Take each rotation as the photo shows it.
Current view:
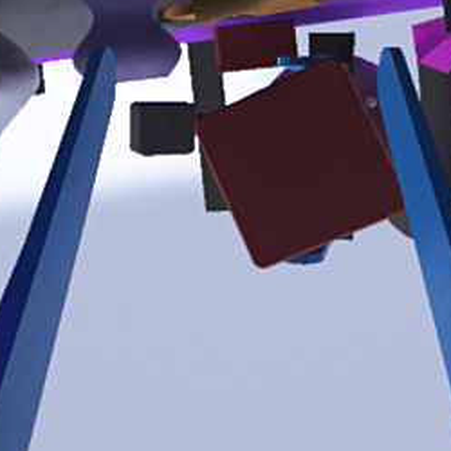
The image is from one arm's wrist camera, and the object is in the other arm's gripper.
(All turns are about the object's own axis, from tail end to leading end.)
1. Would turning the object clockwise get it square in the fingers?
Yes
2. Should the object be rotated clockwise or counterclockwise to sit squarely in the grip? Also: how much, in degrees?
Clockwise, 26°
